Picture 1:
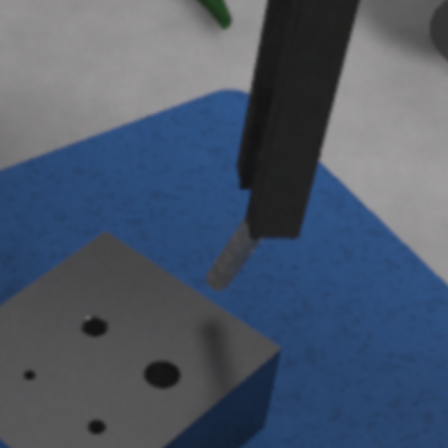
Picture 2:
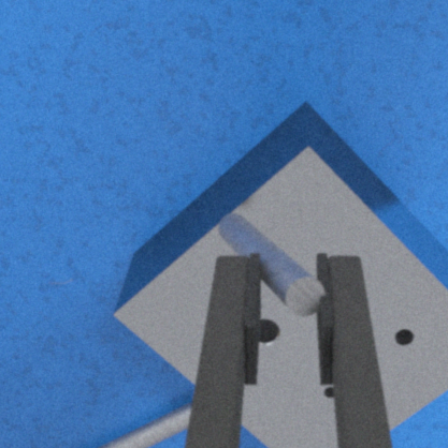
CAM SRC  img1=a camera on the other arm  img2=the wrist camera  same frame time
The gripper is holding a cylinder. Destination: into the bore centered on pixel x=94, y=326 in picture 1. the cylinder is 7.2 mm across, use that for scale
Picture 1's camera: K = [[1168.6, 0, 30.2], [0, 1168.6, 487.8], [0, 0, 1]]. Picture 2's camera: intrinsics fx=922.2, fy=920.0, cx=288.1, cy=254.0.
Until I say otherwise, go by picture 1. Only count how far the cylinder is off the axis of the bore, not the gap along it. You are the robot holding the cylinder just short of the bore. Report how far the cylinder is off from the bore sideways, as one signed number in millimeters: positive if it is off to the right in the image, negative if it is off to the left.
+34.2 mm

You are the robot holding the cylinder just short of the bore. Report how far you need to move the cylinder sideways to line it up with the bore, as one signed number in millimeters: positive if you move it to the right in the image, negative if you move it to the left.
-34.2 mm

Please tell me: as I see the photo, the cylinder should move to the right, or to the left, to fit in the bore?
To the left

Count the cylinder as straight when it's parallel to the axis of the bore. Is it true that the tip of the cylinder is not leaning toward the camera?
Yes

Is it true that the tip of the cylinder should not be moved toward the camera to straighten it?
No

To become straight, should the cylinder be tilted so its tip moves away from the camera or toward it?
It should be tilted so its tip moves toward the camera.

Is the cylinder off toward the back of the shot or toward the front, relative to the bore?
Toward the back

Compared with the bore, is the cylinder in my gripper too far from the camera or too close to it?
It's too far from the camera.

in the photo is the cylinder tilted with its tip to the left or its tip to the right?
left

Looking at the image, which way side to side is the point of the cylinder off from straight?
Left
